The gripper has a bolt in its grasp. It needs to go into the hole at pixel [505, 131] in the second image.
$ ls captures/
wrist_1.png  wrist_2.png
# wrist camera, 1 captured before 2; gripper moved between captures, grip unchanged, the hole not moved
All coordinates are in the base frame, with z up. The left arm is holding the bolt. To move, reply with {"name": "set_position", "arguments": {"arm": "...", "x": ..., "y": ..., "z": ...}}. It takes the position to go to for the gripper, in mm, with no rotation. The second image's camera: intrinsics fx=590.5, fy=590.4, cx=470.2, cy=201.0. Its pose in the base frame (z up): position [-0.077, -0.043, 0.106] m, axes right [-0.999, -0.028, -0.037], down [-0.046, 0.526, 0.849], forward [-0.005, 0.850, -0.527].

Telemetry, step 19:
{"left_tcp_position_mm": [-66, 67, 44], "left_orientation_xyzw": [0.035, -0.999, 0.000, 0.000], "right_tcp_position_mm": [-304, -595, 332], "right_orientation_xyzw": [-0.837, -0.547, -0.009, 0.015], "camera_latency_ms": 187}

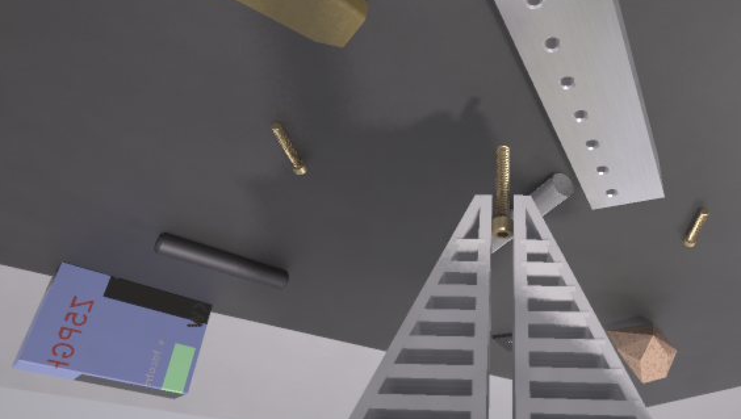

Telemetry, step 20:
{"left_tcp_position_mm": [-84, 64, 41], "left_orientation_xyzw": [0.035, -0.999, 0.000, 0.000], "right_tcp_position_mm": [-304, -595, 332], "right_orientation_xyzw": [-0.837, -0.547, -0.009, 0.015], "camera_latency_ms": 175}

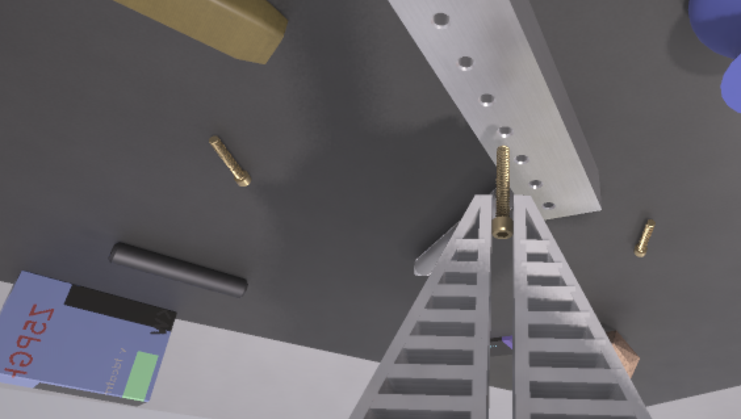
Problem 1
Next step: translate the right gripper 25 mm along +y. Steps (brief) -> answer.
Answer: Now at [-304, -595, 332]
Move by [0, 25, 0]
x: -304 + 0 = -304
y: -595 + 25 = -570
z: 332 + 0 = 332
So: {"name": "set_position", "arguments": {"arm": "right", "x": -304, "y": -570, "z": 332}}

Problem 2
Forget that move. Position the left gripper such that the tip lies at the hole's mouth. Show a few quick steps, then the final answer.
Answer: Now at [-84, 64, 41]
Move by [-1, 8, -11]
x: -84 - 1 = -85
y: 64 + 8 = 72
z: 41 - 11 = 30
So: {"name": "set_position", "arguments": {"arm": "left", "x": -85, "y": 72, "z": 30}}

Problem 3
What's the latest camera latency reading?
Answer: 175 ms
